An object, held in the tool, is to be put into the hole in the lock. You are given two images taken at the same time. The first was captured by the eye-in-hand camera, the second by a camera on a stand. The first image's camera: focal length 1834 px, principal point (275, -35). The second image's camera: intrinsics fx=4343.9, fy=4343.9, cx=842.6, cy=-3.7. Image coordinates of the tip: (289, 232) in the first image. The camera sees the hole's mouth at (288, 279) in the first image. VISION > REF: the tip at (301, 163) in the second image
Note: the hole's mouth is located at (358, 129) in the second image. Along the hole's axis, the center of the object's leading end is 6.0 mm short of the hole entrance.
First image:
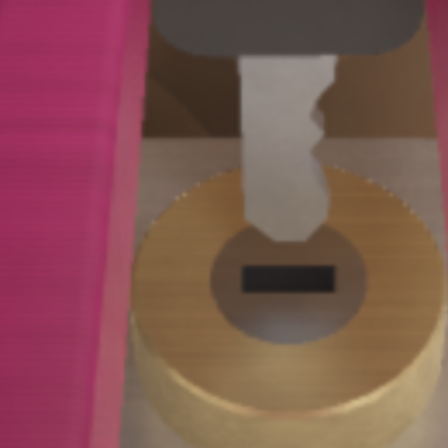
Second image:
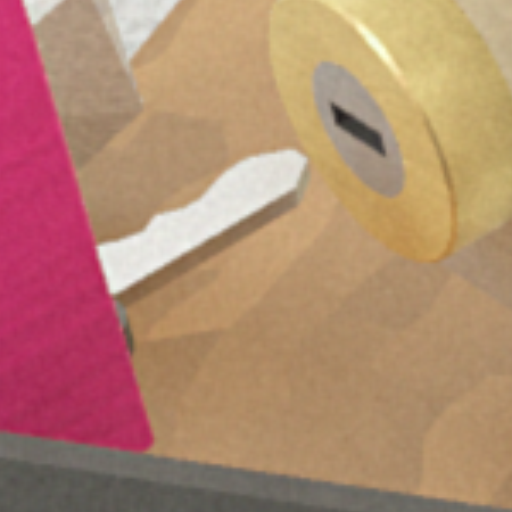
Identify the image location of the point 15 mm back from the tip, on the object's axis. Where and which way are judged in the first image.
(288, 105)
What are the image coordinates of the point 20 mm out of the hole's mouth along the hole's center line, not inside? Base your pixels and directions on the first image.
(290, 115)
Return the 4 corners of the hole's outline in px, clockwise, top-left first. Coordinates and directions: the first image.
(242, 266), (335, 266), (336, 292), (241, 292)
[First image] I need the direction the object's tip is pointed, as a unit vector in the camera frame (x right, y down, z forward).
[0.01, 0.73, 0.68]
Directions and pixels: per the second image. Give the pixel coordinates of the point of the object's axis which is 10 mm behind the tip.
(204, 220)
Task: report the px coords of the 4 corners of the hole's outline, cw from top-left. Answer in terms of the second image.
(329, 99), (381, 133), (388, 158), (335, 125)
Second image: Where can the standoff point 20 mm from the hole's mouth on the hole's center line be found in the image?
(163, 242)
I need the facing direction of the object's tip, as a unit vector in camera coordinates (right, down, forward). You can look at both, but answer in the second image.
[0.74, -0.45, 0.49]
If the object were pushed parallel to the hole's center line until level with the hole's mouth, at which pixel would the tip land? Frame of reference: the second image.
(358, 130)
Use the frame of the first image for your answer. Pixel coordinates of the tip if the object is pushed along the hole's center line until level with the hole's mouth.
(288, 278)
